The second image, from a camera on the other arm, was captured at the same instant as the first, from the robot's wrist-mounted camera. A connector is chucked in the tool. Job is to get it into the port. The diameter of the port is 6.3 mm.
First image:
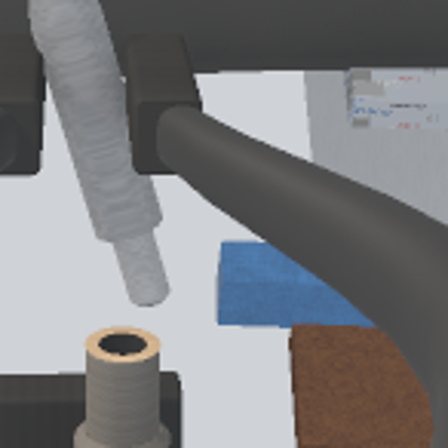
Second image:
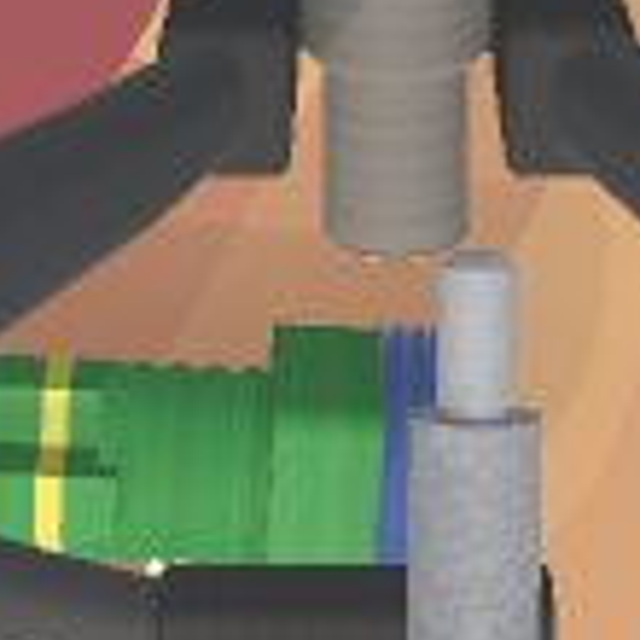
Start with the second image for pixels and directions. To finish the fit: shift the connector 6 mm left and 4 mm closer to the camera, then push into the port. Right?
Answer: No. Tilt the connector's rear end 16° farther from the camera, pivoting on its tip. Then make that move, and slide it straight in.
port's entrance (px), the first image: (122, 344)
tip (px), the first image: (151, 299)
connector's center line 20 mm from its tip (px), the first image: (109, 162)
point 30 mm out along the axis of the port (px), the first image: (123, 121)
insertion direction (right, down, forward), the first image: [0.01, 0.96, 0.26]
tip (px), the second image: (477, 254)
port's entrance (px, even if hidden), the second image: (395, 229)
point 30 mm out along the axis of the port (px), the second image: (394, 628)
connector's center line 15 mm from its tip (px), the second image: (474, 473)
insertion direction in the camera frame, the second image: [0.00, -0.96, -0.27]
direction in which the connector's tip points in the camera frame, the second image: [0.01, -1.00, 0.00]
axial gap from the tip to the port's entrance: 3 mm
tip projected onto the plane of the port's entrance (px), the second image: (478, 207)
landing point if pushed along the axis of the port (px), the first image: (151, 324)
